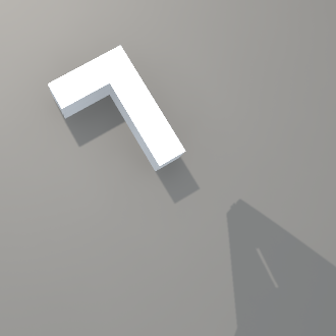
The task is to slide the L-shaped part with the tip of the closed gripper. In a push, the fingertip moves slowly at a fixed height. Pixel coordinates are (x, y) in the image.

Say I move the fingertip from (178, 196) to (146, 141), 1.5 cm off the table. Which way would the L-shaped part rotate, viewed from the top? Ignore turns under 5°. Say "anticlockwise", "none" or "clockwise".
none

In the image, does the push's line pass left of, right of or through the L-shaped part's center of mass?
Through it

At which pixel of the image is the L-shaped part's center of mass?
(120, 103)

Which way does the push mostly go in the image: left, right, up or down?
up
